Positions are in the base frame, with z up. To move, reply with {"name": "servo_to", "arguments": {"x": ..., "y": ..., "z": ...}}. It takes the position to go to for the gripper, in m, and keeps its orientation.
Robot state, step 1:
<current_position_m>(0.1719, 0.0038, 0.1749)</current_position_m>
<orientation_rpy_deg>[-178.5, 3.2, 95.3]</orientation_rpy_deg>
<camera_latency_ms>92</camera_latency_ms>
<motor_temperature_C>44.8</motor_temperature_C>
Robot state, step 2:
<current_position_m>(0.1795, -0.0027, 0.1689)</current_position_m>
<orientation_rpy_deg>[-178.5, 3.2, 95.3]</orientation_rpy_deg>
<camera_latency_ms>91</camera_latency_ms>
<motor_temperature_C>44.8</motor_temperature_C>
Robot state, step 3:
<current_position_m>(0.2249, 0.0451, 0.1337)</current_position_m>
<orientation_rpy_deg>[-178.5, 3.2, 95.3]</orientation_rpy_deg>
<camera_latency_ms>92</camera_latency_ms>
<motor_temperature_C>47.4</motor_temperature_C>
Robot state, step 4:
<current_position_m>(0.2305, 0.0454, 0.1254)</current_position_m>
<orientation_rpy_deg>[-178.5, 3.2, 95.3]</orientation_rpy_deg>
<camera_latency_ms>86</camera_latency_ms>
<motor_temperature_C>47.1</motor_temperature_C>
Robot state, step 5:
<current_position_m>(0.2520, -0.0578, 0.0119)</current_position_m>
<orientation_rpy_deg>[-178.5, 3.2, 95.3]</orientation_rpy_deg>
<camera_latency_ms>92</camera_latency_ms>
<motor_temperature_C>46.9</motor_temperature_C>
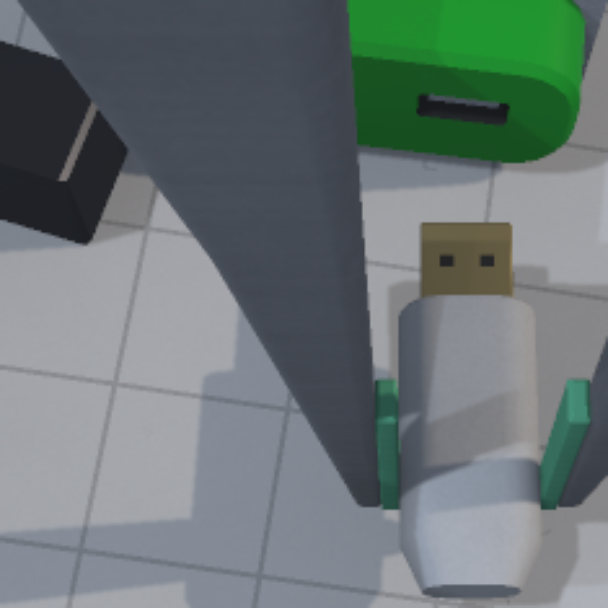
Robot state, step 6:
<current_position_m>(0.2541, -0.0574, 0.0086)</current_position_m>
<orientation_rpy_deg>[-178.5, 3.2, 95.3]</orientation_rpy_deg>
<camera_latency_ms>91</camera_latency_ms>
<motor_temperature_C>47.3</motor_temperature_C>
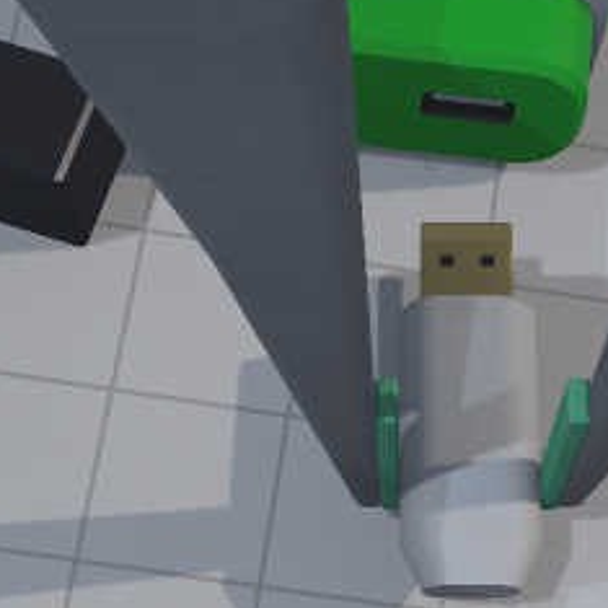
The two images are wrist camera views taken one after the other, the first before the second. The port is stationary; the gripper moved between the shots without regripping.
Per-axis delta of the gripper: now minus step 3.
(0.0292, -0.1025, -0.1251)
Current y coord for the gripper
-0.0574
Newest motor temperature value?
47.3 C
